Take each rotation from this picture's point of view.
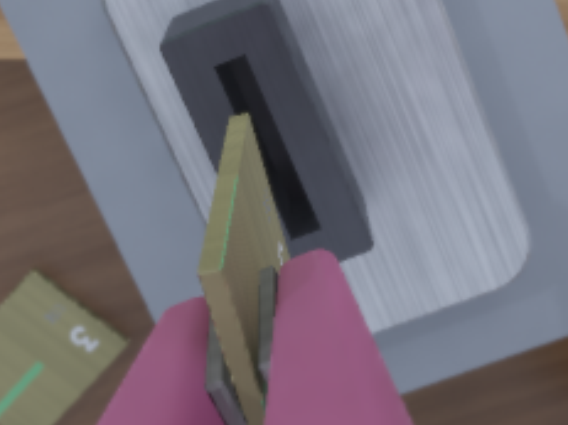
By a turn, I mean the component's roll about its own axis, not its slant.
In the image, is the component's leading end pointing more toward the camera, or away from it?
away
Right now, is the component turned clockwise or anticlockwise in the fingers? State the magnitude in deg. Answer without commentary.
9.4 degrees clockwise
